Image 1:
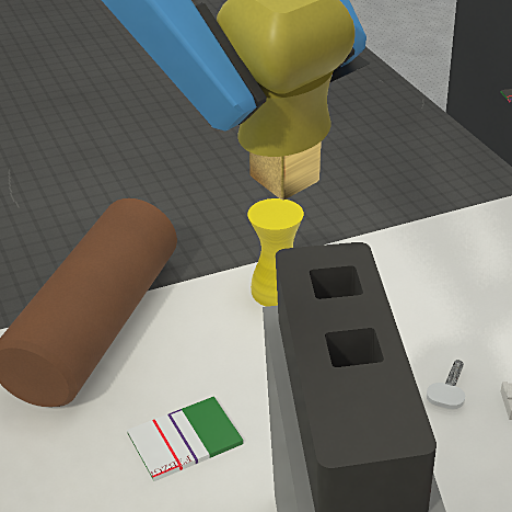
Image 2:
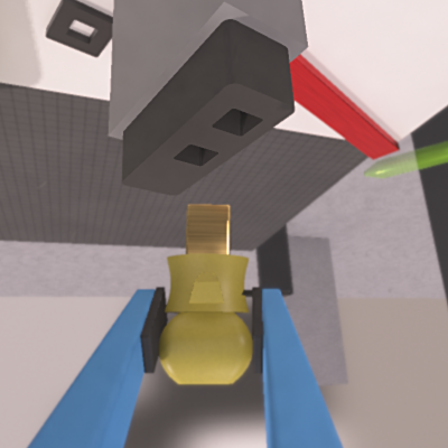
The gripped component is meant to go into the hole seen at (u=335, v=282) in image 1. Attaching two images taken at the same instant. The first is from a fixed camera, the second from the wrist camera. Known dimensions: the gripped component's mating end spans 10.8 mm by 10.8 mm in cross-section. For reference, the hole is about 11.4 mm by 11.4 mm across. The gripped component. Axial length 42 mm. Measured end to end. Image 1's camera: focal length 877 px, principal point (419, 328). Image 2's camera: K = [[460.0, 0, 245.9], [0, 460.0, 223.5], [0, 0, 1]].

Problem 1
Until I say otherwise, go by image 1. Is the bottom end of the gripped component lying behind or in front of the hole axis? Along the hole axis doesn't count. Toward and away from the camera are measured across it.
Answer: in front

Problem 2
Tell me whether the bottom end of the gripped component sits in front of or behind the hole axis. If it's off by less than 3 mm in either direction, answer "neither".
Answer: neither

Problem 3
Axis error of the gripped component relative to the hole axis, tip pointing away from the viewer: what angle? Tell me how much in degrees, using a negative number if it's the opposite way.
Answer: +7.5

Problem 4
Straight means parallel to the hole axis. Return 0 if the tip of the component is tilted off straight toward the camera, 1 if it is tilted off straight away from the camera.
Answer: 1

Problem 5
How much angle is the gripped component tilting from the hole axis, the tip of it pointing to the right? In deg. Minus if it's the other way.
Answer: -2.3

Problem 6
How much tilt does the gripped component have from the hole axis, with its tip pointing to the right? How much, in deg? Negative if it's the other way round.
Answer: -2.3

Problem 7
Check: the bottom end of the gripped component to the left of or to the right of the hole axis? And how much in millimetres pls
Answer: 11 mm left

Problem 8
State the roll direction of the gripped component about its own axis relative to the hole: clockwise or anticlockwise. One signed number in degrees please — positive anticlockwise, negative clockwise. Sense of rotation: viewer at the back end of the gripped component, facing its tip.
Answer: +34.1

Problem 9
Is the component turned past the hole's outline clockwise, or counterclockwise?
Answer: counterclockwise
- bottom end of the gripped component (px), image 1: (284, 178)
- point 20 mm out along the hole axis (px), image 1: (336, 211)
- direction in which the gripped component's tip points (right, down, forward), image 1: [-0.12, 0.66, 0.75]
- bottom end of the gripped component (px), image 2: (209, 209)
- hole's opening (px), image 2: (237, 123)
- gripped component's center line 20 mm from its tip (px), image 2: (207, 287)
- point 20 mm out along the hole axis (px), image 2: (241, 184)
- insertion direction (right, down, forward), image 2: [-0.07, -0.94, 0.34]
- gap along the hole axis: 30 mm
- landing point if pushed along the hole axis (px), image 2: (204, 111)
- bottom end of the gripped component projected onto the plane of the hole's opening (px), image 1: (289, 287)
